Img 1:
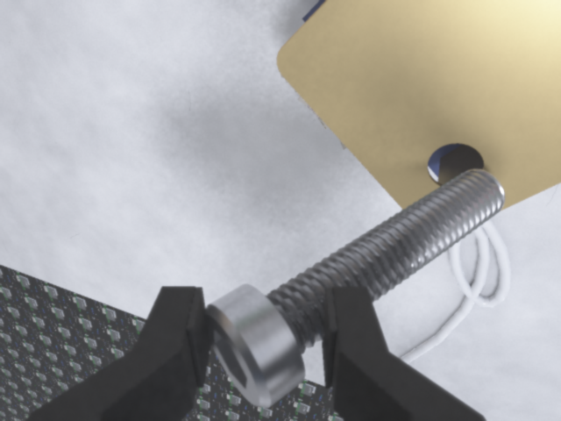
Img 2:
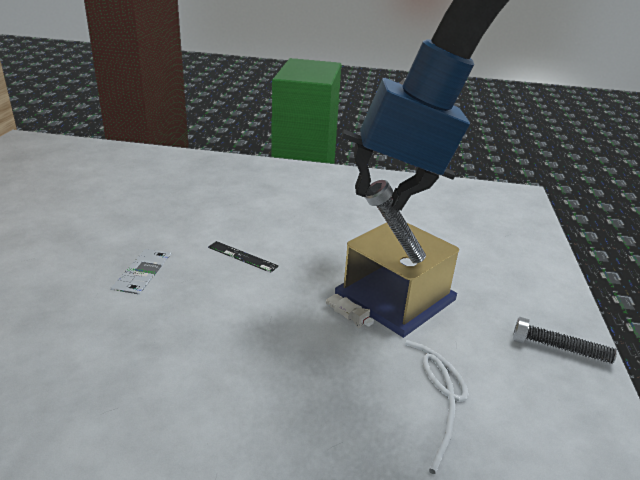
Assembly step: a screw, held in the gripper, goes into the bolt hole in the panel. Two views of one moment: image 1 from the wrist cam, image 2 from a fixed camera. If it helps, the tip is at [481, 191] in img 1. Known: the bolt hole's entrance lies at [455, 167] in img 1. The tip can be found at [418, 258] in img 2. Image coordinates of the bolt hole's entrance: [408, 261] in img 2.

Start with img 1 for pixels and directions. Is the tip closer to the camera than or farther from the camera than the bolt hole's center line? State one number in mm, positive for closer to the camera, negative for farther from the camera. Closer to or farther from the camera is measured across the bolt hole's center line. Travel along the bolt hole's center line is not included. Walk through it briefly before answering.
Img 1: tip at [481, 191], bolt hole at [455, 167]
Img 2: tip at [418, 258], bolt hole at [408, 261]
Let g be the gap along the axis, d the offset away from img 1's camera, and s the offset to the right in img 1
s ≈ 9.4 mm
In img 1 it looks 9.3 mm out along the axis: 0.49 g + 0.87 d - 0.04 s = 9.3
In img 2 it looks 5.8 mm out along the axis: 0.84 g - 0.49 d + 0.23 s = 5.8
Solving: g = 8.1 mm, d = 6.5 mm
Answer: -6.5

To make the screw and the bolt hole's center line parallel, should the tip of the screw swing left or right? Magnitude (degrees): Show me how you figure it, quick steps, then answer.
Tip at [481, 191]
50 mm back along its center line: [392, 251]
If it were straight, that would be at [485, 282]
The difference has a component of 94.4 px left
At about 3.4 px/mm, that's 94.4 / 3.4 = 27.8 mm
Its rear end leans asin(27.8 / 50) = 34° that way, so its tip points right
Answer: Left, 34°

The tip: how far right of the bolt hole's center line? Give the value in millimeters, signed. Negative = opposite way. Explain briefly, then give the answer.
Tip at [481, 191], bolt hole at [455, 167]
Gap along the axis ≈ 8.2 mm
Pushed straight in, it lands at [481, 180]
Its miss has a component of 25.9 px right
Scale that way ≈ 2.76 px/mm
Offset = 25.9 / 2.76 = 9.4 mm
Answer: 9.4
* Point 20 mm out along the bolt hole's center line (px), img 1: [453, 194]
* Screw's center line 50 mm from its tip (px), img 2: [400, 228]
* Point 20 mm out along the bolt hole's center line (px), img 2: [410, 247]
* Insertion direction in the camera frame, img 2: [-0.05, 0.85, 0.52]
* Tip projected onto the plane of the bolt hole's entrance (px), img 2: [417, 263]

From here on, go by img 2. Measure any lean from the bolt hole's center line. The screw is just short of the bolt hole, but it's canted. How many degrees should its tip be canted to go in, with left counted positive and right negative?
+32°

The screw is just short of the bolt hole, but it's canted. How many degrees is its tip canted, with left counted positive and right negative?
-32°

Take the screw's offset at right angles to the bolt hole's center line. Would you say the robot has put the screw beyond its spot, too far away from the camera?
No

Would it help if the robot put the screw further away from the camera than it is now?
Yes
